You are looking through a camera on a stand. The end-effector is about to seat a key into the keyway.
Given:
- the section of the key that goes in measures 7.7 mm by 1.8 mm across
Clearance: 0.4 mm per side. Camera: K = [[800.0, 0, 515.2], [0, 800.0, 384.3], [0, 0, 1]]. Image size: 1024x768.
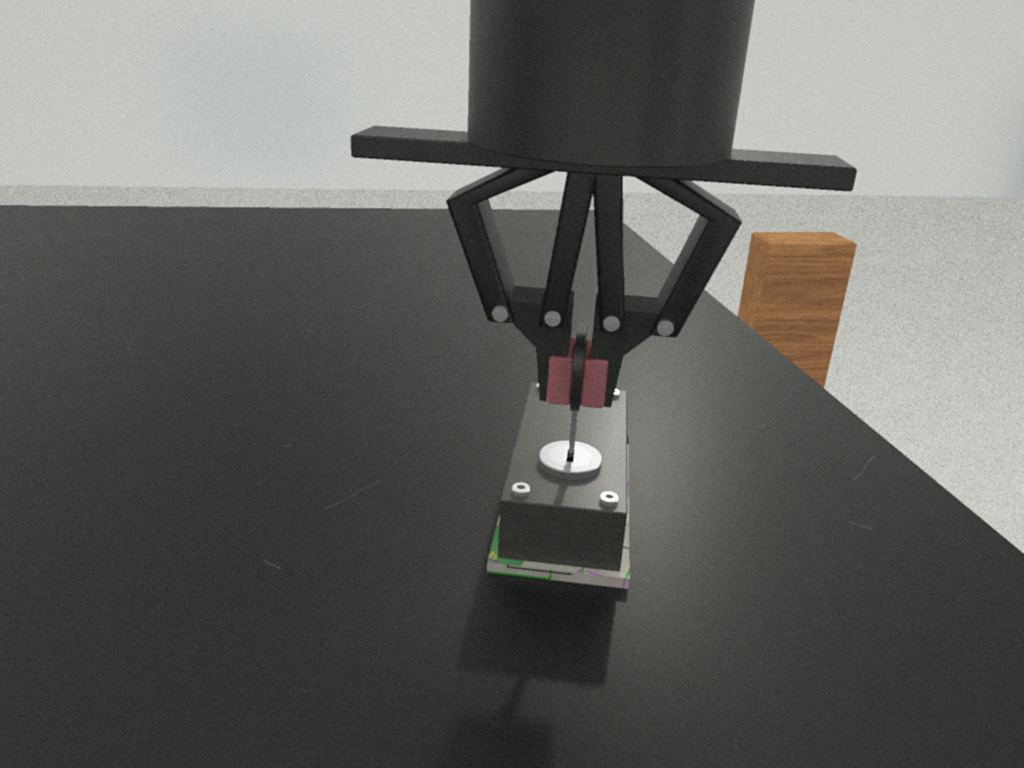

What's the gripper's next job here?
It's lined up and straight, so guide it straight in.
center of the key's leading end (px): (571, 455)
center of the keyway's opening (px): (570, 455)
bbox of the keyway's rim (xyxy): [565, 448, 575, 462]
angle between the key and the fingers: 0°
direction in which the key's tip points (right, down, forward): [-0.05, 0.91, 0.42]
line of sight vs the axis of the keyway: 60°
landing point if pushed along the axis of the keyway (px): (571, 455)
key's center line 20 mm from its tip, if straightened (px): (576, 399)
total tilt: 0°
